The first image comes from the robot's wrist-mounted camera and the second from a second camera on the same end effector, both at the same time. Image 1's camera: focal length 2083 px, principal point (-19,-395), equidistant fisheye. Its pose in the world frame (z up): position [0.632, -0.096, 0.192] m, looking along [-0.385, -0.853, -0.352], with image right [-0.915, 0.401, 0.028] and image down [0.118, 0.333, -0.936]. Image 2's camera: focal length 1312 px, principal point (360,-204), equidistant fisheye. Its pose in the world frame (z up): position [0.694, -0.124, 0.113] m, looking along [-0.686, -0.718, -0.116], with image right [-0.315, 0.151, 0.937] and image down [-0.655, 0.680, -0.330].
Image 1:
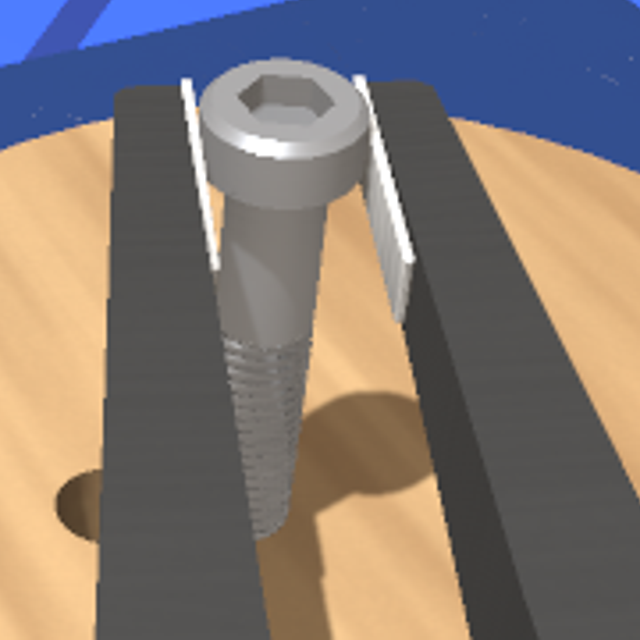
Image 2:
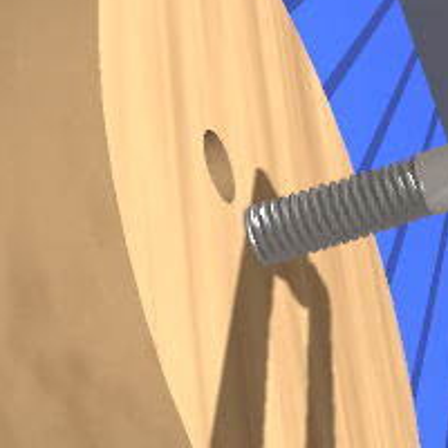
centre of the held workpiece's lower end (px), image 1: (241,510)
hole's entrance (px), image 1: (109,506)
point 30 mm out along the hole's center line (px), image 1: (134,226)
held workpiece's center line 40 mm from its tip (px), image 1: (284,122)
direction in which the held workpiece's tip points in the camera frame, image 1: [-0.01, 0.94, 0.35]
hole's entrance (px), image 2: (219,166)
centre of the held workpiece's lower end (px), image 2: (256,236)
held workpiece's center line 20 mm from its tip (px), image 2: (412,189)
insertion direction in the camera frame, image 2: [-0.94, 0.33, 0.12]
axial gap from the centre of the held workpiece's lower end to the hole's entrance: 0.2 mm
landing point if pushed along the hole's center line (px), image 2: (255,237)
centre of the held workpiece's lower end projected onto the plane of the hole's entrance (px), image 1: (241,512)
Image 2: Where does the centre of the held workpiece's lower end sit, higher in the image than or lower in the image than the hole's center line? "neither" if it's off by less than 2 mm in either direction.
lower
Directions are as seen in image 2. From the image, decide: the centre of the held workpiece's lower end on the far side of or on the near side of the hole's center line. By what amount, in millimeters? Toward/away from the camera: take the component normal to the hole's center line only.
far side, 5.6 mm
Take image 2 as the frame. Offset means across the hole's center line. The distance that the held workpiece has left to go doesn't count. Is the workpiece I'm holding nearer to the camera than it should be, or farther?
It's farther than it should be.
